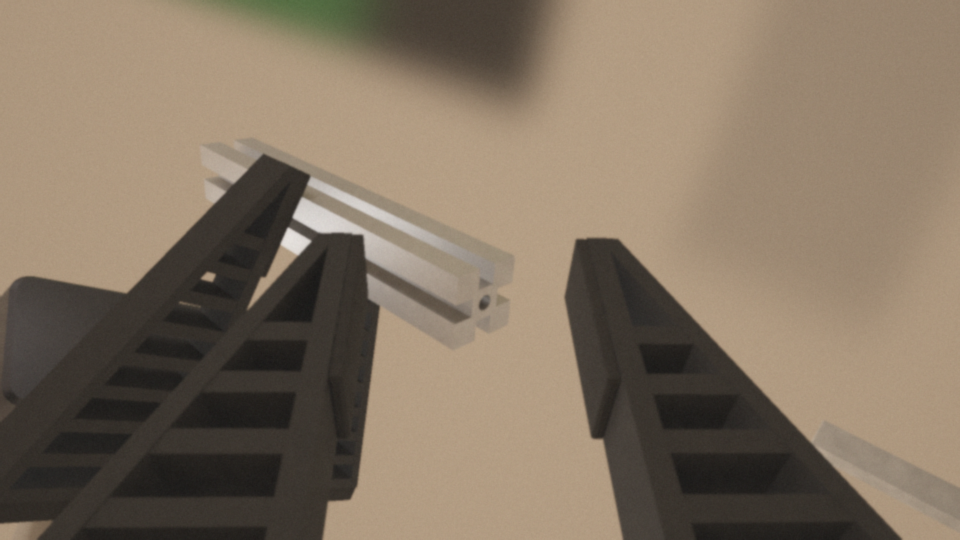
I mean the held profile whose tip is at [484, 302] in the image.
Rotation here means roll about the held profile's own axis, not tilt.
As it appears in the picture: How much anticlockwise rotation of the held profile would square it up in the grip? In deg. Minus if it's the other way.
-30

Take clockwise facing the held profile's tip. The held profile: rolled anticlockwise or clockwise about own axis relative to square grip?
anticlockwise

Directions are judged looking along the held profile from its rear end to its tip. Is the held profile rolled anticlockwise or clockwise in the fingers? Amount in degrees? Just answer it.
30° clockwise

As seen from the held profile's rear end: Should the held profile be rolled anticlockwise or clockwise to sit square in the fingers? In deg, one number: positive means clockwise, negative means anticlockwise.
-30
